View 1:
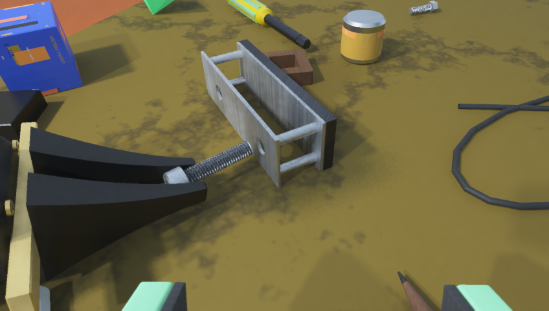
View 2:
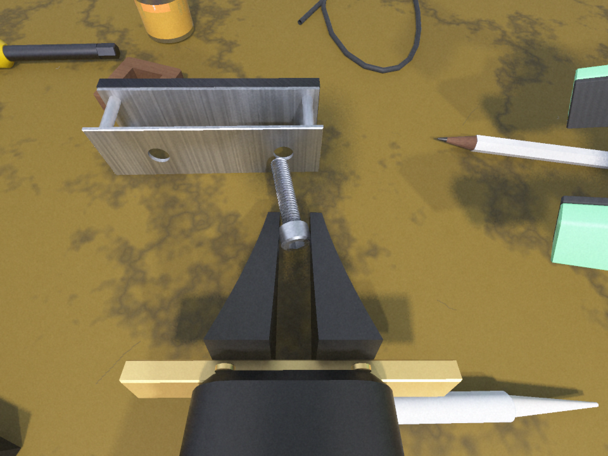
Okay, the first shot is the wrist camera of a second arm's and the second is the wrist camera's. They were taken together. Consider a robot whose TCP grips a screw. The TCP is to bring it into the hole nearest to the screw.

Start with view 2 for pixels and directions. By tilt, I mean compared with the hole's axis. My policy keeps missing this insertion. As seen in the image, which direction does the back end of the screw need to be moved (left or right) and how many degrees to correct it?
Left, 9 degrees
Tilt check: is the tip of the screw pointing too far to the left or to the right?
left
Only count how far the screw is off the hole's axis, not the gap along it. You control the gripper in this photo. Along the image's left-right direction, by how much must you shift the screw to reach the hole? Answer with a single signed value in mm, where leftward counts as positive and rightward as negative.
-2.1 mm
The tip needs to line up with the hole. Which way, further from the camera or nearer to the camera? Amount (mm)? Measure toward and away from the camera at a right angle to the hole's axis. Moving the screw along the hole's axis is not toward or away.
0.3 mm nearer
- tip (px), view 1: (248, 147)
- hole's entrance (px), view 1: (260, 146)
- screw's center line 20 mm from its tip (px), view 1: (213, 164)
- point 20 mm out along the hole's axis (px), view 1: (222, 159)
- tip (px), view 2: (279, 163)
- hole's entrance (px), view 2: (283, 153)
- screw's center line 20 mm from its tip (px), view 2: (286, 198)
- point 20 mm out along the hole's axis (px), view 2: (284, 188)
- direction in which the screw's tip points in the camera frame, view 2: [-0.20, -0.86, 0.46]
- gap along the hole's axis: 5.4 mm
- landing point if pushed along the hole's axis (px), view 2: (279, 154)
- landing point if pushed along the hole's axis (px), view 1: (258, 144)
